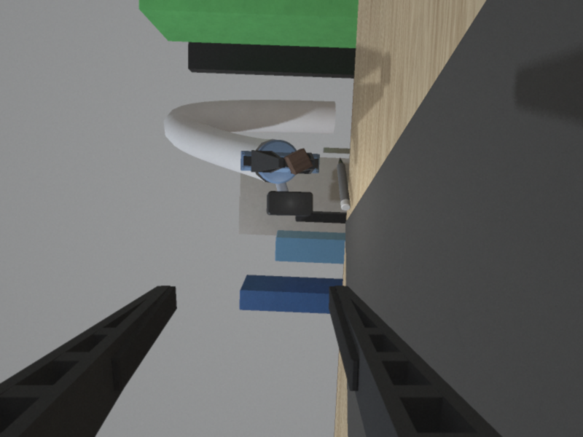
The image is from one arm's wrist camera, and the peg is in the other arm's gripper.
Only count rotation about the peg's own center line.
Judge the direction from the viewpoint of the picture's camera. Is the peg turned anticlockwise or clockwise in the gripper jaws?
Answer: anticlockwise
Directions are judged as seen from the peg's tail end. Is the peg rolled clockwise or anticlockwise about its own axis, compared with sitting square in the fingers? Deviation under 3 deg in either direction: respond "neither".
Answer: clockwise
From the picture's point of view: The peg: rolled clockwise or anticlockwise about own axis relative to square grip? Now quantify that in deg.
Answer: anticlockwise, 30 deg
